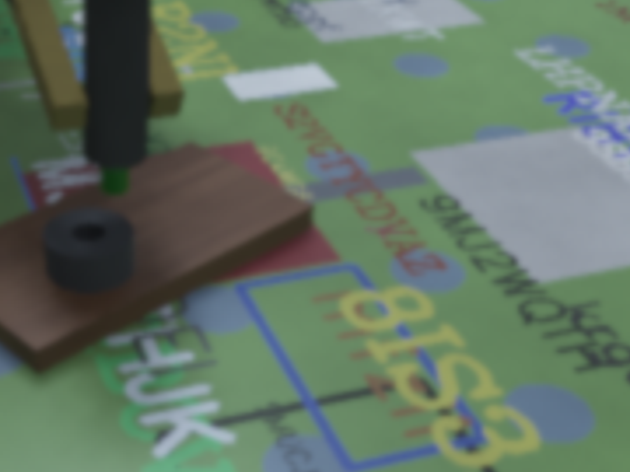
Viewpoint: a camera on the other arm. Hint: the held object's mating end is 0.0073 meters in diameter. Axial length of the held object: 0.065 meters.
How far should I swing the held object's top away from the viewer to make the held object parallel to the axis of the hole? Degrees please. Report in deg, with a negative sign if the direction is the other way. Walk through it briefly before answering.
If it were straight, the held object would be seen about 60° from end-on
It's seen about 60° from end-on
Its top leans 60 - 60 = 0°
Answer: 0

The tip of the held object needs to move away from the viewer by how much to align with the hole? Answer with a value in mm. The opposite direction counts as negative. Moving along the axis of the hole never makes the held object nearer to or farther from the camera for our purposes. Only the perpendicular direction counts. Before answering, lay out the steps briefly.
Lower end at [114, 188], hole at [88, 232]
Gap along the axis ≈ 7.7 mm
Pushed straight in, it lands at [115, 215]
Its miss has a component of 15.3 px away from the viewer
Scale that way ≈ 2.21 px/mm
Offset = 15.3 / 2.21 = 6.9 mm
Answer: -6.9

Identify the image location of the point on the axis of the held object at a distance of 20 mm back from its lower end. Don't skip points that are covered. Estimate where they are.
[115, 112]

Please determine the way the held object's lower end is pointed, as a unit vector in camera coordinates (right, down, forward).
[-0.05, 0.79, 0.62]

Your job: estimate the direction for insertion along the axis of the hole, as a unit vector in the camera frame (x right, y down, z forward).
[-0.01, 0.78, 0.63]
